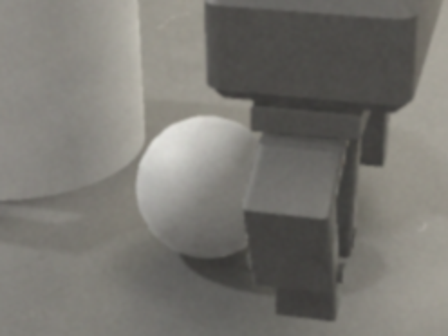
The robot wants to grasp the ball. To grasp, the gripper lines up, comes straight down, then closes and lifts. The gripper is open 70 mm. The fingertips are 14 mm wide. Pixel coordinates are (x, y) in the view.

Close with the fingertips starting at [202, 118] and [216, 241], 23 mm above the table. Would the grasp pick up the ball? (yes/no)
yes
